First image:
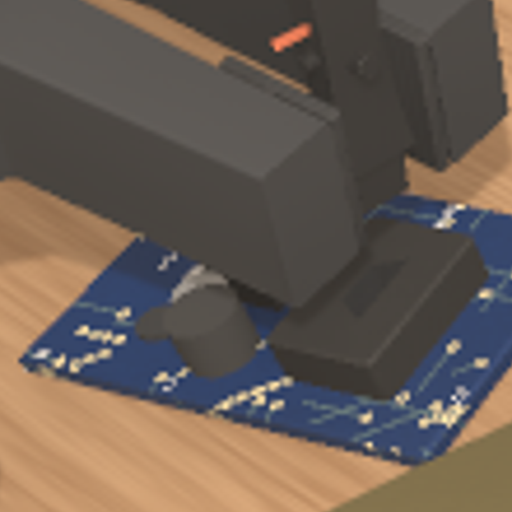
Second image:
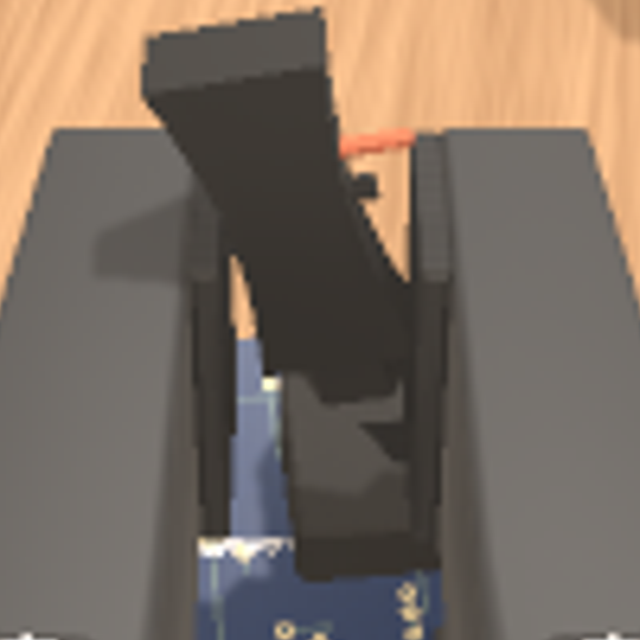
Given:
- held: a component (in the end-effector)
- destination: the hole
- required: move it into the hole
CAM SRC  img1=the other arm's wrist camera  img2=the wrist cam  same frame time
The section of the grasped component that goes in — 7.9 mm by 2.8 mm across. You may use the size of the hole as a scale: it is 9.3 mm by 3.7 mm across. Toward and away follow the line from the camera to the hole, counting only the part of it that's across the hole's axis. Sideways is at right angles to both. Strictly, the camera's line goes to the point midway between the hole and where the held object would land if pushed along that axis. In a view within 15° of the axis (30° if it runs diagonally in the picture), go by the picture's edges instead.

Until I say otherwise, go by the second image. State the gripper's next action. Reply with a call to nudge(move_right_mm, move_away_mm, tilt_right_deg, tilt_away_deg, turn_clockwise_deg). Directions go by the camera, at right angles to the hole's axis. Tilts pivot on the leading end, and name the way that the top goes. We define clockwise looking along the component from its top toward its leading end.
nudge(5.2, 1.6, 15, 3, -7)
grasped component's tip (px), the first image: (372, 201)
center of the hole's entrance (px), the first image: (370, 286)
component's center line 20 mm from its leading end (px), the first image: (341, 40)
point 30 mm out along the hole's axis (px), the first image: (266, 87)
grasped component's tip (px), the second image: (358, 385)
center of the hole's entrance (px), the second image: (428, 439)
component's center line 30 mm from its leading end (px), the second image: (243, 80)
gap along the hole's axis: 7.8 mm
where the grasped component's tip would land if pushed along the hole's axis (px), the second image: (352, 450)
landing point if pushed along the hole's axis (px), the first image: (397, 250)
